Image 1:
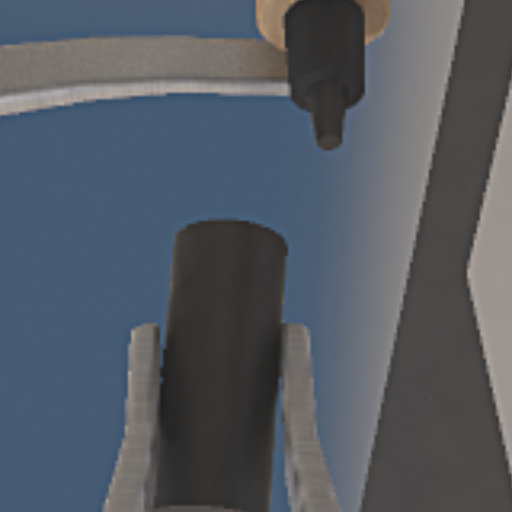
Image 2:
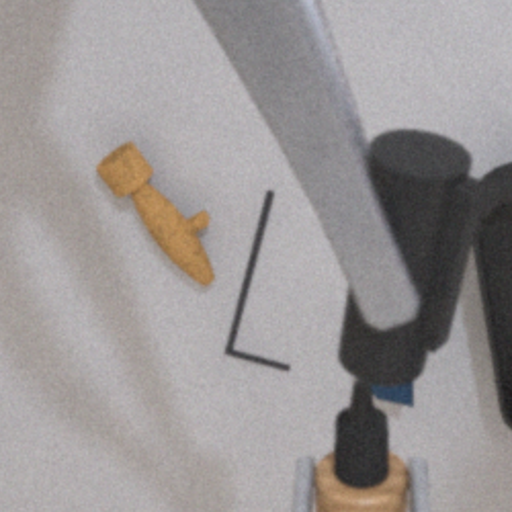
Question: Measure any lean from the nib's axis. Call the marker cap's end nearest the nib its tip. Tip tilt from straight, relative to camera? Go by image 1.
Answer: 7.3° toward the camera.

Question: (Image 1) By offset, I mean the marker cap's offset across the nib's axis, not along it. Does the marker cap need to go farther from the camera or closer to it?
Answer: Closer to the camera, by 1.8 mm.

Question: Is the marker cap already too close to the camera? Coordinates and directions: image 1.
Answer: No

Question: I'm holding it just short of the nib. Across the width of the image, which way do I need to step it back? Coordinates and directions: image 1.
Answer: To the right.

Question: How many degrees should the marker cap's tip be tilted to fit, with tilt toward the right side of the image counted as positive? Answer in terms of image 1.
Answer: -4.8°

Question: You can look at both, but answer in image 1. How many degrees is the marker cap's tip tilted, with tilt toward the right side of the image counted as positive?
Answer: 4.8°
